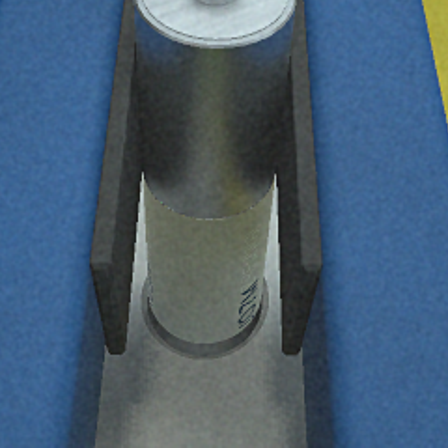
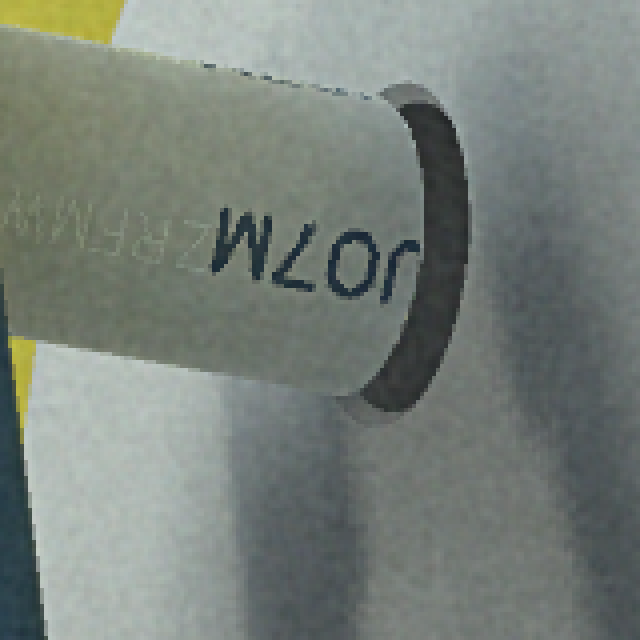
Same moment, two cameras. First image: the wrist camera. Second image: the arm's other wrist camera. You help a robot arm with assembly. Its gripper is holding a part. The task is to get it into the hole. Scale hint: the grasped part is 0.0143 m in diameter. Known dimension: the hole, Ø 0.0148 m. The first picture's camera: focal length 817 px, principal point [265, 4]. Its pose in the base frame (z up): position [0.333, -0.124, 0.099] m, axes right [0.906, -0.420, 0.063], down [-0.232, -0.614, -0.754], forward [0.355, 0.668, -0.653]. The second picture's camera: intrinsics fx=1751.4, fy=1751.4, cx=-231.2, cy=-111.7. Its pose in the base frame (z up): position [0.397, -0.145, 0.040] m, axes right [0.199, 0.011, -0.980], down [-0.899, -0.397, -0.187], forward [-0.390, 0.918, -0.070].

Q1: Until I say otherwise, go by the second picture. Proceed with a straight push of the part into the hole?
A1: Yes. It's lined up and straight, so guide it straight in.
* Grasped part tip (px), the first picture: [205, 291]
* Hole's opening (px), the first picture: [205, 296]
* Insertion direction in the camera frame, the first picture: [-0.06, 0.75, 0.65]
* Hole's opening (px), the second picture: [383, 251]
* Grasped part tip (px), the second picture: [359, 244]
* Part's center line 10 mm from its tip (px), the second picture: [158, 207]
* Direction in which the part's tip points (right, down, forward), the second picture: [0.98, 0.19, 0.07]
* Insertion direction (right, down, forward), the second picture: [0.98, 0.19, 0.07]
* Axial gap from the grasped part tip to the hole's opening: 1.2 mm
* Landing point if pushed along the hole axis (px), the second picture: [383, 249]
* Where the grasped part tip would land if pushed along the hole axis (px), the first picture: [205, 296]
